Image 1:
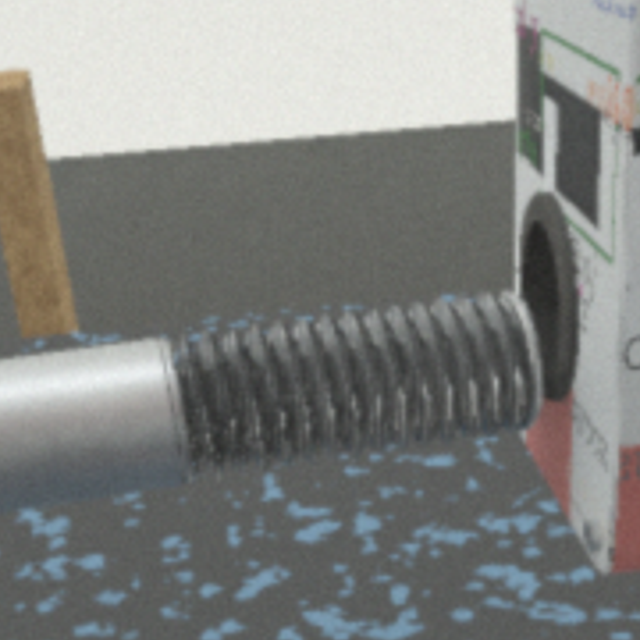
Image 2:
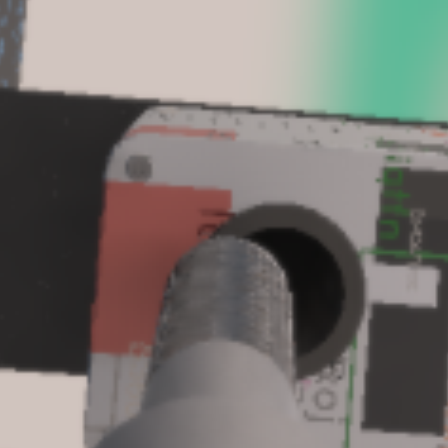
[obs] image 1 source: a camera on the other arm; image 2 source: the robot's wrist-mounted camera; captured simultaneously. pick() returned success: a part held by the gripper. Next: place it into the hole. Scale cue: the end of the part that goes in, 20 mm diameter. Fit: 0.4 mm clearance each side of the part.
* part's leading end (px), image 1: [521, 360]
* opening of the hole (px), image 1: [540, 299]
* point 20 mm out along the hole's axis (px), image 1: [396, 313]
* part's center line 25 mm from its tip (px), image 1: [347, 386]
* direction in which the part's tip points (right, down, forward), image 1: [0.97, -0.18, 0.19]
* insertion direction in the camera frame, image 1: [0.99, -0.12, 0.11]
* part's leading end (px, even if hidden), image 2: [226, 297]
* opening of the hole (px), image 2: [279, 293]
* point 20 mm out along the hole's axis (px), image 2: [283, 321]
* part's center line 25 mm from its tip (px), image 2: [222, 352]
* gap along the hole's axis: 2.9 mm
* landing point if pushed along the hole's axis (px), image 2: [226, 293]
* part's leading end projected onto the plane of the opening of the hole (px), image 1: [541, 358]
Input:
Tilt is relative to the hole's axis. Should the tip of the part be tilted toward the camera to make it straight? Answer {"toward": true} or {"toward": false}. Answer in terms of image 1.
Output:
{"toward": true}
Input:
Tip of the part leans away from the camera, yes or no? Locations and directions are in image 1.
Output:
Yes
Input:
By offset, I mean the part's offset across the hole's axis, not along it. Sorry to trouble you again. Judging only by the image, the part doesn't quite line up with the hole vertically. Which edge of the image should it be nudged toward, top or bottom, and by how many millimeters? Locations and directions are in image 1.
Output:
Top, 8.0 mm
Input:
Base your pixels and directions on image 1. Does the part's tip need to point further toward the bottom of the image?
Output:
Yes
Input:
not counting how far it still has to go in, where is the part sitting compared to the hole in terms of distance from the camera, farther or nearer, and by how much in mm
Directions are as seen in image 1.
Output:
farther, 2.3 mm
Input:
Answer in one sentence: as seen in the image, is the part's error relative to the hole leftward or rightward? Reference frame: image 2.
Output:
Its error is leftward.
